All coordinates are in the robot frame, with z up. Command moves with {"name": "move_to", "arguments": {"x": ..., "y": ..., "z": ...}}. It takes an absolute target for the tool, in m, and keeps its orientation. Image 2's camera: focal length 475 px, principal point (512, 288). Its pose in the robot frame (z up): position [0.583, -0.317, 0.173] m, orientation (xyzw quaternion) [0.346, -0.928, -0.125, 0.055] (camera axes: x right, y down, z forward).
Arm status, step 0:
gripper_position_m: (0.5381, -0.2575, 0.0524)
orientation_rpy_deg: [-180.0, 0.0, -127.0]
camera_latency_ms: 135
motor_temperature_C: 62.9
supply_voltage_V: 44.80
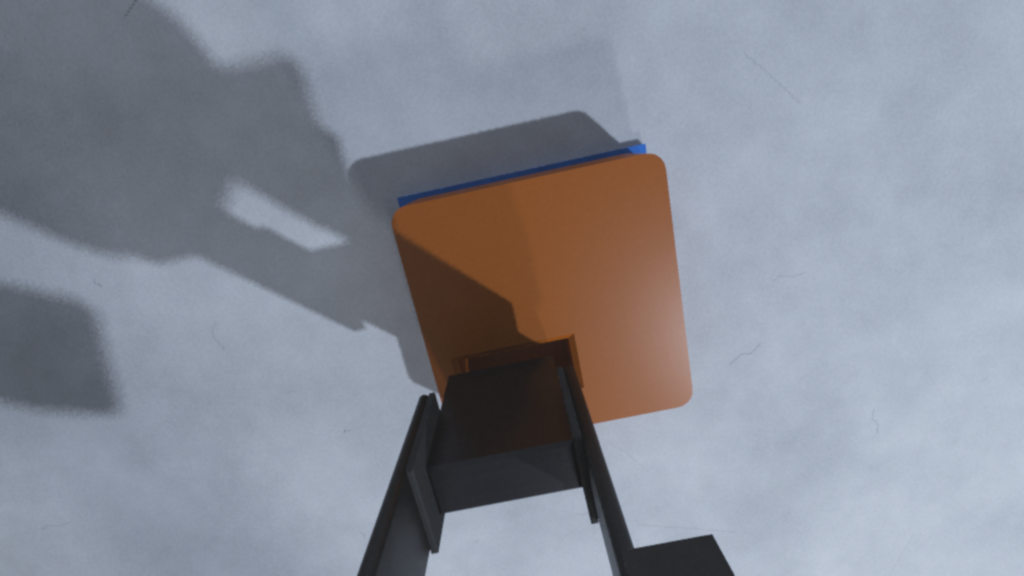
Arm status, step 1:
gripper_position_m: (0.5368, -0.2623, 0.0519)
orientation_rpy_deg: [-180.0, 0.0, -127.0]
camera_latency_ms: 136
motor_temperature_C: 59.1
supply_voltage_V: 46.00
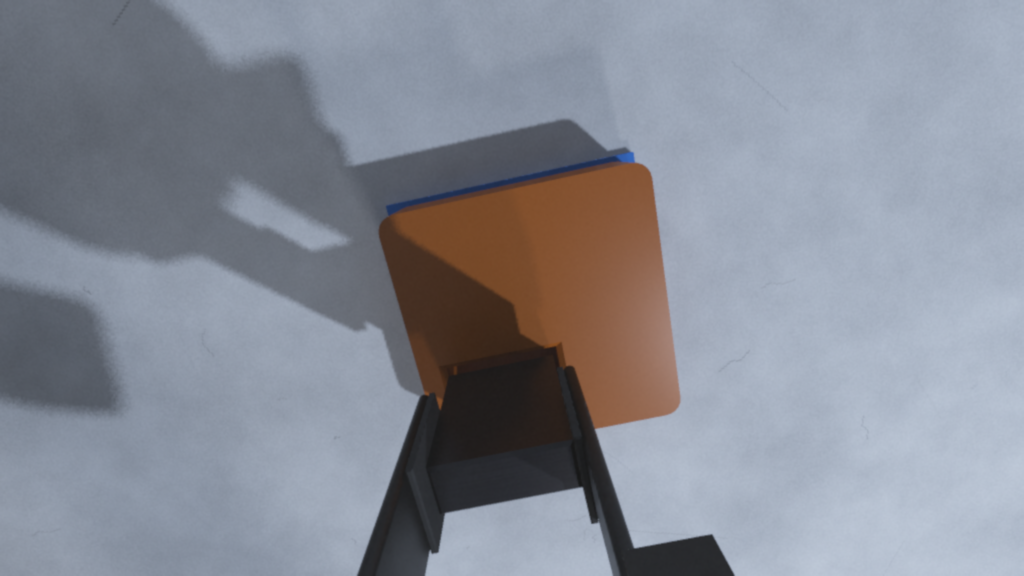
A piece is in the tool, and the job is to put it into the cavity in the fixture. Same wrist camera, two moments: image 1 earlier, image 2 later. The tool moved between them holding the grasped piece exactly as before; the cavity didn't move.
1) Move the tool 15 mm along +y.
{"name": "move_to", "arguments": {"x": 0.5368, "y": -0.2473, "z": 0.0519}}

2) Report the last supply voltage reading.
46.00 V

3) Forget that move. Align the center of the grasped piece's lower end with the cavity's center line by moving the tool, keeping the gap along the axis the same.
{"name": "move_to", "arguments": {"x": 0.5363, "y": -0.2623, "z": 0.0519}}
